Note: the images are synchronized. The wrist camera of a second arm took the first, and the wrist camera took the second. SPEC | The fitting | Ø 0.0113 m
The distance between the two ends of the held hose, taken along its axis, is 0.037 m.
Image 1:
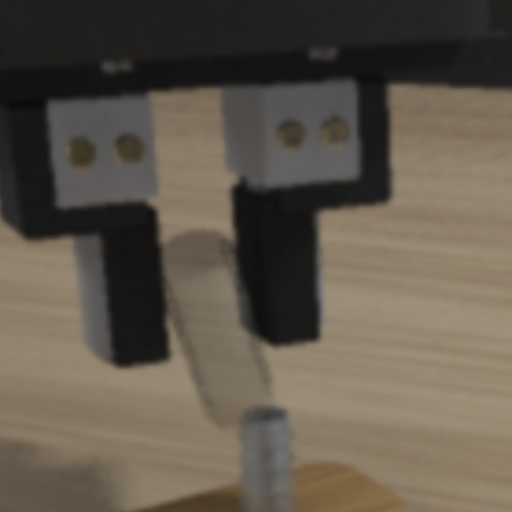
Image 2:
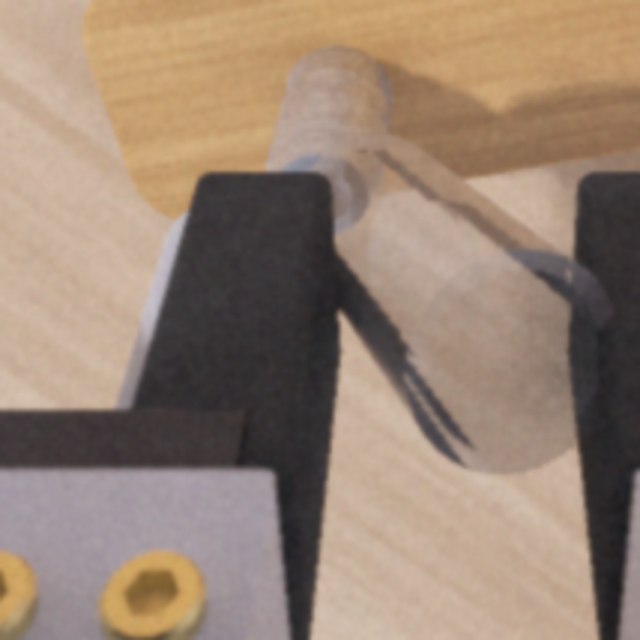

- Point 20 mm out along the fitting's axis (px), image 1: (262, 315)
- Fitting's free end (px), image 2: (321, 195)
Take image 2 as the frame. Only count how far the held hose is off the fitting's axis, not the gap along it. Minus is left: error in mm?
5 mm
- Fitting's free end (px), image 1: (265, 413)
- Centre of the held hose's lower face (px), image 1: (240, 402)
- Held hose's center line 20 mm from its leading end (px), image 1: (215, 326)
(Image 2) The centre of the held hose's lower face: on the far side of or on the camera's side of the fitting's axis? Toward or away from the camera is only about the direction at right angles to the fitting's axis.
Camera's side
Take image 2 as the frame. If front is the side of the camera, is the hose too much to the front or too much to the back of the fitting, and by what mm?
Too much to the front, 1 mm.
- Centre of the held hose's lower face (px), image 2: (372, 212)
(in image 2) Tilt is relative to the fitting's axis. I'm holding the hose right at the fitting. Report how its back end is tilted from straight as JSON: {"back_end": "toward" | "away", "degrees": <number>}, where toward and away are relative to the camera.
{"back_end": "toward", "degrees": 21}
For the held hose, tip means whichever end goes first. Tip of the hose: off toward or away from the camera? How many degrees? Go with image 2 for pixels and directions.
Away, 21°
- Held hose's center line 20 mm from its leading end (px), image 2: (437, 280)
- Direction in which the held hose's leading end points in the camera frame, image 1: [0.18, 0.65, 0.74]
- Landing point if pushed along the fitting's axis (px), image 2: (374, 194)
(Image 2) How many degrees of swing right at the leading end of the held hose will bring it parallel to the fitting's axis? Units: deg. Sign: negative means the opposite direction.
15
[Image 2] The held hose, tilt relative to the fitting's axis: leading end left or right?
Left
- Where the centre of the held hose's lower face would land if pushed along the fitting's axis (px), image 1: (241, 417)
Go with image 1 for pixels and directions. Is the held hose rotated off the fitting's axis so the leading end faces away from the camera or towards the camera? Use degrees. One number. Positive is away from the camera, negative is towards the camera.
23
